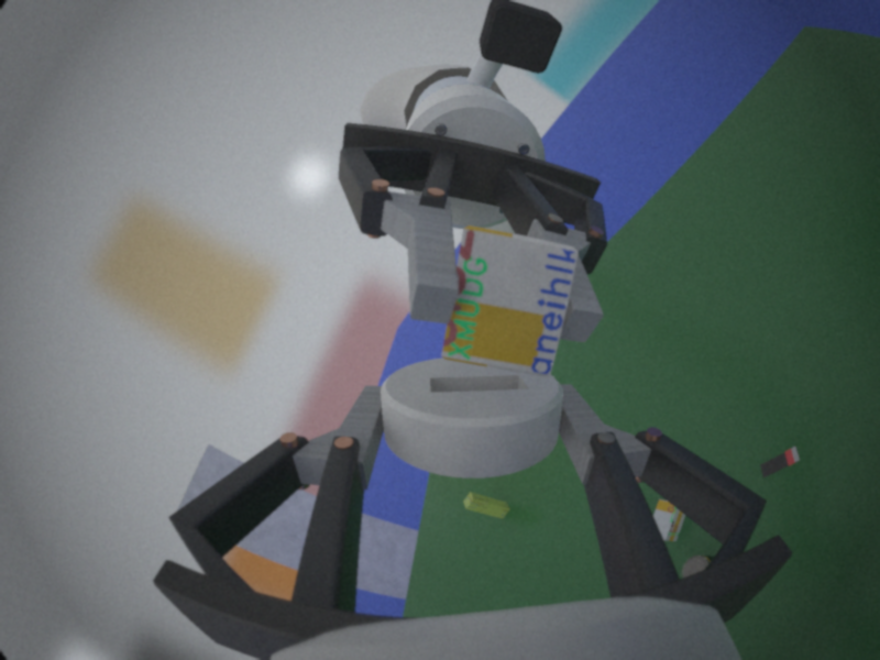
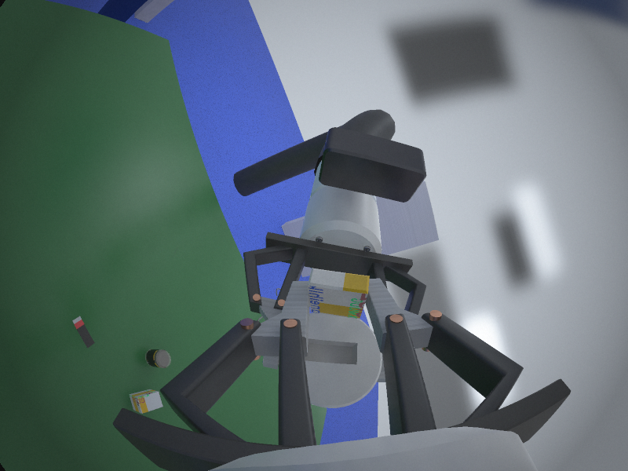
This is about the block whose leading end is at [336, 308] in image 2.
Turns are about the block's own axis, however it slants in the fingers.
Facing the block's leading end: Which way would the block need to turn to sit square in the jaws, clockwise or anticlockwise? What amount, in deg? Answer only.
clockwise, 12°
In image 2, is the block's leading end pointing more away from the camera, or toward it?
away
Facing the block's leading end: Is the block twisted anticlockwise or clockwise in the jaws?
anticlockwise
